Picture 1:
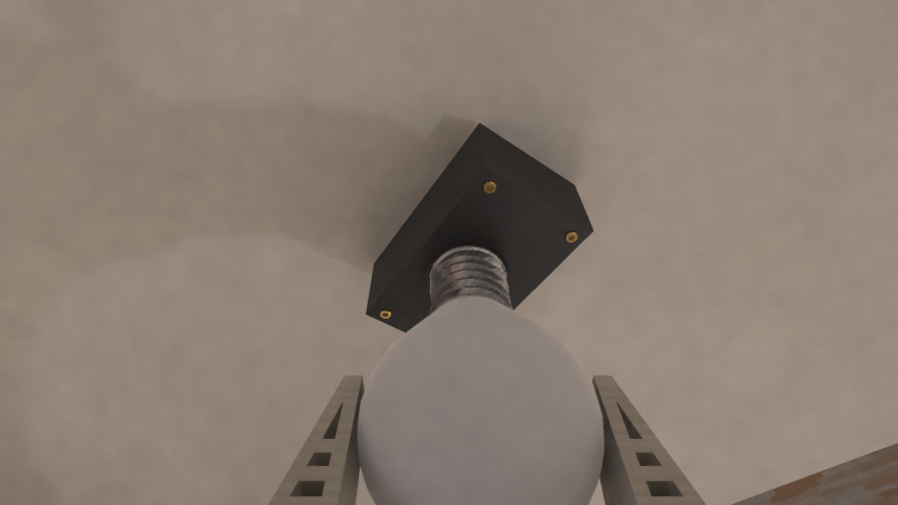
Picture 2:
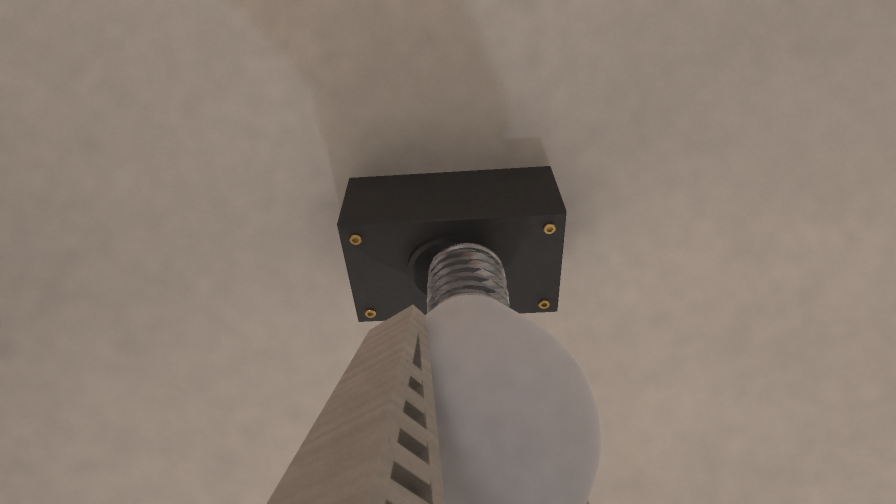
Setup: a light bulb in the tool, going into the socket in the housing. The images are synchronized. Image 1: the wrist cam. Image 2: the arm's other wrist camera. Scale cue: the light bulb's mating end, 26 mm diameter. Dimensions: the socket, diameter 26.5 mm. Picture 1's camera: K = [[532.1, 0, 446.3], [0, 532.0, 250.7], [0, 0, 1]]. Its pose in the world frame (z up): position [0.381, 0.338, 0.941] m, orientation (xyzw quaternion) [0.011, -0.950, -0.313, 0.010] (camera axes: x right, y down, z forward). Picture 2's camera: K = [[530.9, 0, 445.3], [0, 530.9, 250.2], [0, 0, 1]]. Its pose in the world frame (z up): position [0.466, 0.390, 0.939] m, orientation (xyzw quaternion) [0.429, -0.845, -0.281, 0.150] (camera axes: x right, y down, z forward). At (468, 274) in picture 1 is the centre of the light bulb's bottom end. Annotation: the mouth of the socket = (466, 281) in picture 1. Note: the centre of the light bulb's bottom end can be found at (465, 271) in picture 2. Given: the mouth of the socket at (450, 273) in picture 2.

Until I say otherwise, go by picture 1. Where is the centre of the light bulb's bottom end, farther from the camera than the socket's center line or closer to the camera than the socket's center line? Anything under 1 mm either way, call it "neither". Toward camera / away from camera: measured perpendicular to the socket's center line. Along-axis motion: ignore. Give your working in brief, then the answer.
Picture 1: leading end at (468, 274), socket at (466, 281)
Picture 2: leading end at (465, 271), socket at (450, 273)
Let g be the gap along the axis, d the offset away from picture 1's camera, and s the offset to the right in picture 1
s ≈ 0.6 mm
In picture 1 it looks -2.3 mm out along the axis: 0.64 g + 0.77 d = -2.3
In picture 2 it looks 5.2 mm across the axis (right is positive): -0.77 d + 0.64 s = 5.2
Solving: g = 3.9 mm, d = -6.3 mm
Answer: Closer
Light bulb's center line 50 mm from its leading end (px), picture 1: (476, 395)
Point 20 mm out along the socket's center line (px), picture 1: (469, 321)
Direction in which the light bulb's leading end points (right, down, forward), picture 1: [-0.01, -0.59, 0.80]
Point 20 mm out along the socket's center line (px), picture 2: (451, 313)
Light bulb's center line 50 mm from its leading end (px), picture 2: (474, 393)
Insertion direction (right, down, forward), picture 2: [-0.01, -0.60, 0.80]
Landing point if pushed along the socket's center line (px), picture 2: (465, 264)
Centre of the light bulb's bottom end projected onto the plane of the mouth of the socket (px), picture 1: (467, 267)
